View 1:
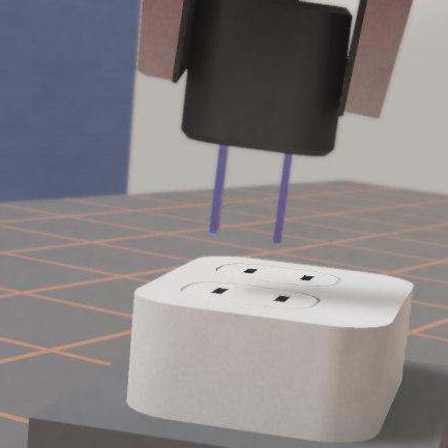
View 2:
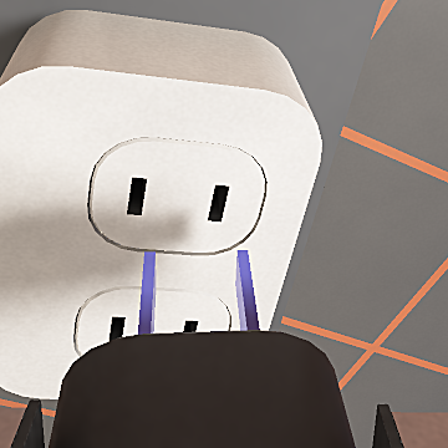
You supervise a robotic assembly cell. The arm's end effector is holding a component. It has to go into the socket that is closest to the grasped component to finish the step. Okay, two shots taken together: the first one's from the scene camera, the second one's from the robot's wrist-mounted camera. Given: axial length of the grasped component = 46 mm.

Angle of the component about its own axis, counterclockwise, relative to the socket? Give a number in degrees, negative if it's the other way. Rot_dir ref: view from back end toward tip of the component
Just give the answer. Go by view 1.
+9
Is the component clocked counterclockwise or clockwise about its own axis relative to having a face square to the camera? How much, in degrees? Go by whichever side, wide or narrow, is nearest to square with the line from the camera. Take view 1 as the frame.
Clockwise, 3 deg
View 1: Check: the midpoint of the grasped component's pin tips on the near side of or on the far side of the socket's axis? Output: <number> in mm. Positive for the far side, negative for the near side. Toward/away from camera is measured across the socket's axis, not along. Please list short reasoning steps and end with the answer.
View 1: tip at (245, 236), socket at (250, 294)
View 2: tip at (196, 266), socket at (178, 200)
Let g be the gap along the axis, d the offset away from view 1's camera, and s the offset to the right in view 1
s ≈ -2.1 mm
In view 1 it looks 11.4 mm out along the axis: 0.98 g + 0.17 d = 11.4
In view 2 it looks 9.2 mm out along the axis: 0.62 g + 0.78 d + 0.01 s = 9.2
Solving: g = 11.1 mm, d = 3.0 mm
So: +3.0
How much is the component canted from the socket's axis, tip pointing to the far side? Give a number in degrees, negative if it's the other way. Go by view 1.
+2
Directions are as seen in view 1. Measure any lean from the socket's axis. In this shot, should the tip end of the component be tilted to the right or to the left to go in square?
It should be tilted to the right.
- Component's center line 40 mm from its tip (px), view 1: (271, 30)
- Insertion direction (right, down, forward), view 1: [-0.10, 0.97, 0.23]
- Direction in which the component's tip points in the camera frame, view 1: [-0.13, 0.96, 0.26]
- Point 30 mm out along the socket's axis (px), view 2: (185, 376)
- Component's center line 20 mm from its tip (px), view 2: (200, 399)
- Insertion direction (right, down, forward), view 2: [-0.10, -0.44, 0.89]
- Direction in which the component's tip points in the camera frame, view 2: [-0.07, -0.42, 0.90]
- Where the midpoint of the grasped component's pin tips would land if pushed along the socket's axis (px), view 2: (192, 214)
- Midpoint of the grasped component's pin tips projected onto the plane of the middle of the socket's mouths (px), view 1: (240, 291)
